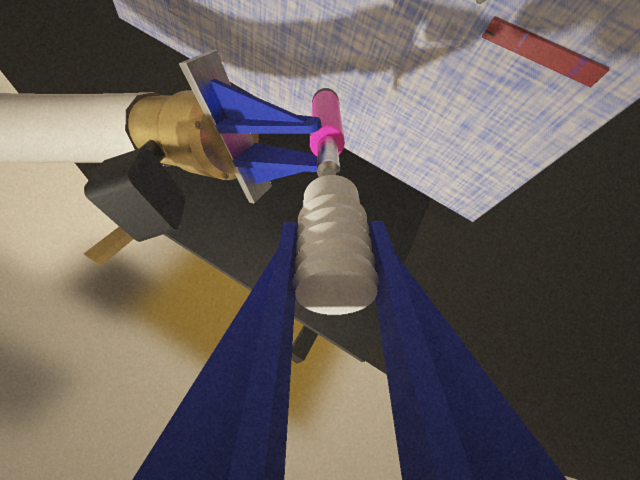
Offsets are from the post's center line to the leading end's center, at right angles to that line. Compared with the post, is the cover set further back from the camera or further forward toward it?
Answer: Further forward
